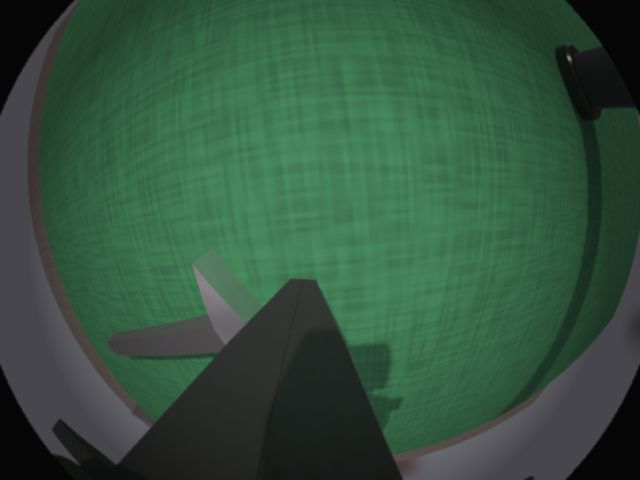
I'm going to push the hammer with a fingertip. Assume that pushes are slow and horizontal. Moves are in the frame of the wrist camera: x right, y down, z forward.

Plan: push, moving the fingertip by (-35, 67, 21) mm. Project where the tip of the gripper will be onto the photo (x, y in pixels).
(260, 366)

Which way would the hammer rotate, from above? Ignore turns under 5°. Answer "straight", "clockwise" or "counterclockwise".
clockwise

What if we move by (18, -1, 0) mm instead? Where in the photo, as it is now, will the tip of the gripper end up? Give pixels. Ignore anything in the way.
(336, 289)

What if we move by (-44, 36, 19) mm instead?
(244, 331)
